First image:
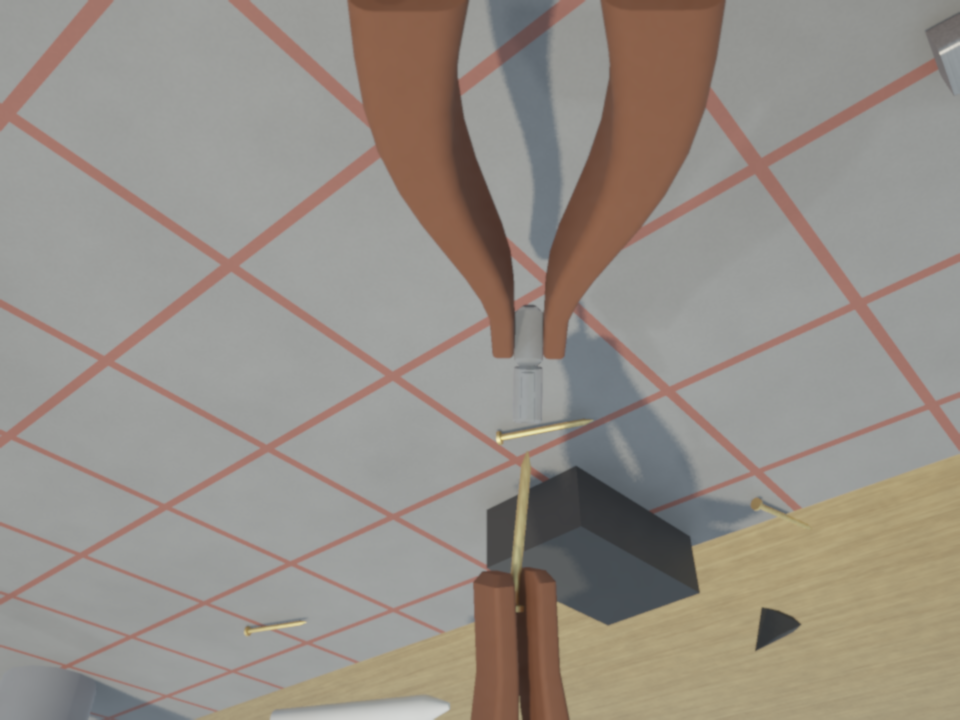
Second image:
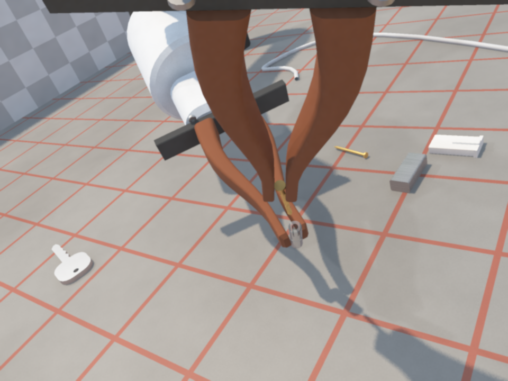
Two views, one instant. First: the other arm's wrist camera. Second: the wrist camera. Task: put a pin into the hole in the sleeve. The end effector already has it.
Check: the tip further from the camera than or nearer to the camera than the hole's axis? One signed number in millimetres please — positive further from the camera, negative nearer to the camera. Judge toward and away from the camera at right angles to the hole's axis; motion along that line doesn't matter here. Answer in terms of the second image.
+3

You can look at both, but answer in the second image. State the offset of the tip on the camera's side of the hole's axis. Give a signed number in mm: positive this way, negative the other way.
-3

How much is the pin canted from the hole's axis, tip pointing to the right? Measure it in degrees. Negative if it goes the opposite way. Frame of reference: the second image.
+5
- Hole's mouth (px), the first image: (527, 422)
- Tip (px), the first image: (527, 451)
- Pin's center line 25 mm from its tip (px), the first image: (515, 582)
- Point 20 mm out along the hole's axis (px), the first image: (525, 524)
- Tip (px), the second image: (290, 215)
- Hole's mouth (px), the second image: (294, 226)
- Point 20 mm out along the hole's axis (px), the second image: (292, 209)
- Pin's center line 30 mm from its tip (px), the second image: (279, 185)
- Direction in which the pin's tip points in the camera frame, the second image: [0.20, 0.42, 0.88]
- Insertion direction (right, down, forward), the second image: [0.12, 0.42, 0.90]
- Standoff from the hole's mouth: 6 mm
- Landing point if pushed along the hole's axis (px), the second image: (291, 219)
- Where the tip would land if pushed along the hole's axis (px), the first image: (528, 421)
